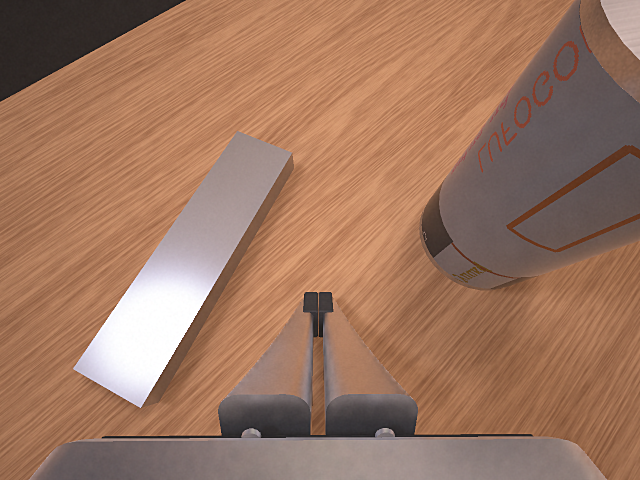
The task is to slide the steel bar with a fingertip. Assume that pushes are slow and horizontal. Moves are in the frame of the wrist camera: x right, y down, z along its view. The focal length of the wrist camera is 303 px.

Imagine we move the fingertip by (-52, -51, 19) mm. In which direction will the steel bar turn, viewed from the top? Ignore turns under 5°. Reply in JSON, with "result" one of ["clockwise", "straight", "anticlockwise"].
{"result": "anticlockwise"}
